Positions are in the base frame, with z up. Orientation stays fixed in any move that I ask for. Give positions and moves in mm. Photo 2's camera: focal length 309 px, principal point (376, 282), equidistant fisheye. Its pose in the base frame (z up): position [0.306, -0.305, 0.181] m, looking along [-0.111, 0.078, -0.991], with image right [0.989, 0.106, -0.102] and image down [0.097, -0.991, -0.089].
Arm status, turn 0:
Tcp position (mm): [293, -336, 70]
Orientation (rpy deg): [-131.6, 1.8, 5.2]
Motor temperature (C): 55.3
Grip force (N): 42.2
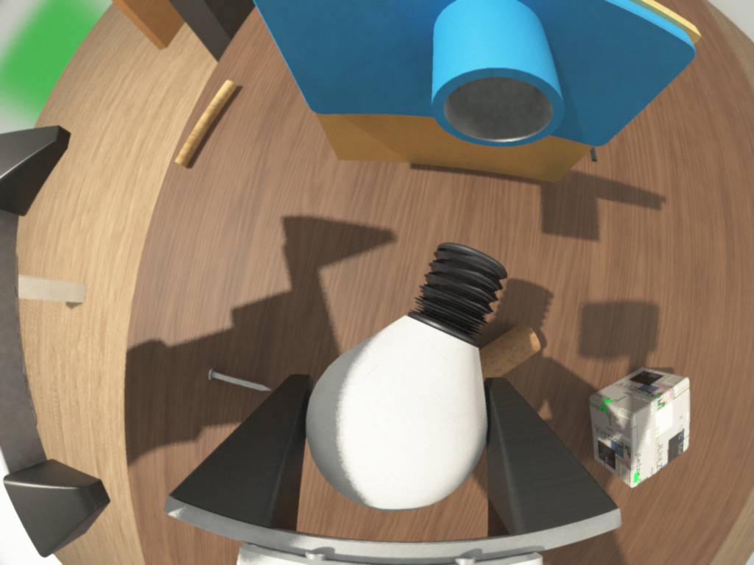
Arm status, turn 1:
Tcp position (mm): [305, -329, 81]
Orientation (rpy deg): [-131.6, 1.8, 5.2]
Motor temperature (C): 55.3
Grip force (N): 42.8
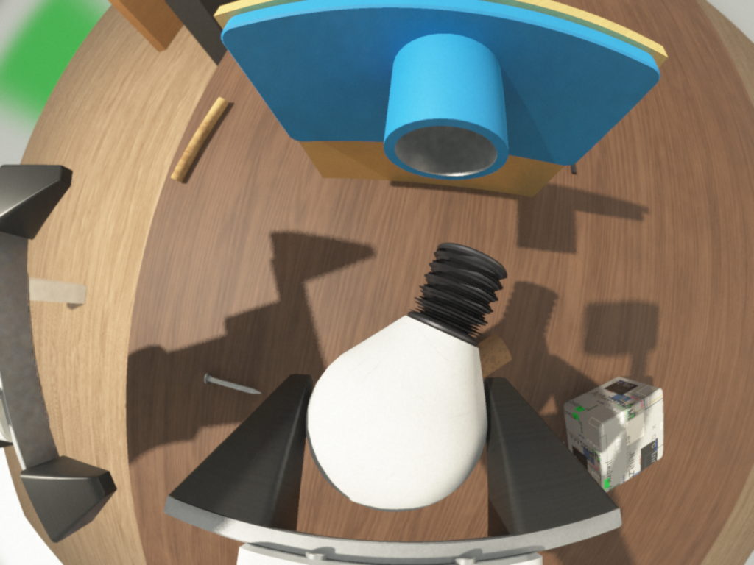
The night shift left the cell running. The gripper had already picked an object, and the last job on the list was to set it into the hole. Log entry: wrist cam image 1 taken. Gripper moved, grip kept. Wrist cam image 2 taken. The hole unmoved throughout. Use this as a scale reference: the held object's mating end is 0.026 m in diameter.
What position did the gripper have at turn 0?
[293, -336, 70]
